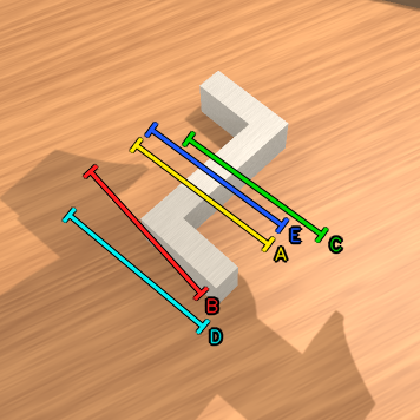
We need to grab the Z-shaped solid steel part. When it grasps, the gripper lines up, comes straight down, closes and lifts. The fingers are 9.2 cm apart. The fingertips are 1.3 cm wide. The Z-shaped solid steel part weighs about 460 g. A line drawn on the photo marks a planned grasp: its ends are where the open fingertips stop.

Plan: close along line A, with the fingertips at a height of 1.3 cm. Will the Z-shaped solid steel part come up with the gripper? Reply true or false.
true
